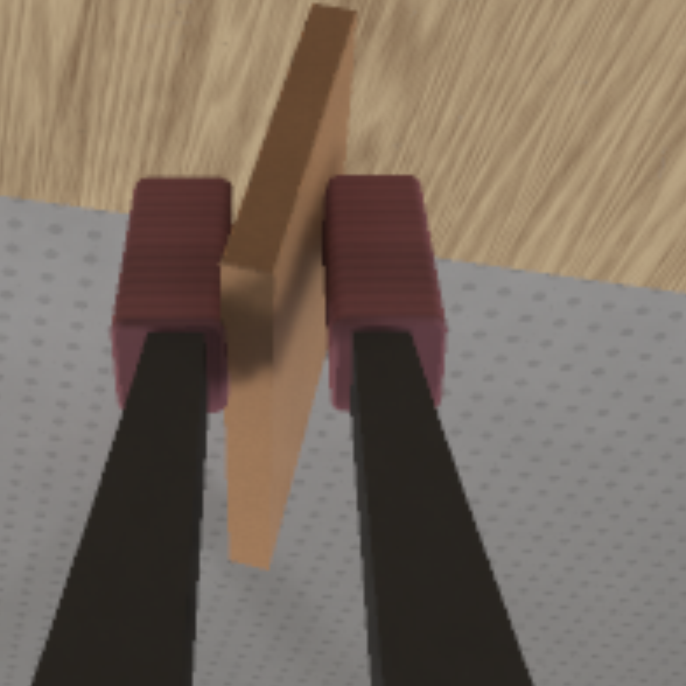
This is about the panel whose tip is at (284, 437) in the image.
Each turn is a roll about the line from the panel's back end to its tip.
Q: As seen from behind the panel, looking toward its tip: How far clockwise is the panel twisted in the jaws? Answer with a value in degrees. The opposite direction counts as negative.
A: +14.3
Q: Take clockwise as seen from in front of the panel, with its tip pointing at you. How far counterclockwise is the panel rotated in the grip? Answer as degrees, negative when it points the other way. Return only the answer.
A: +14.3
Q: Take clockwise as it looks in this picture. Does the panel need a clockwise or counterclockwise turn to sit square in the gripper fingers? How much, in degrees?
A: 14.3° counterclockwise
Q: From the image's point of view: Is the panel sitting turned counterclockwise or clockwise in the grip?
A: clockwise
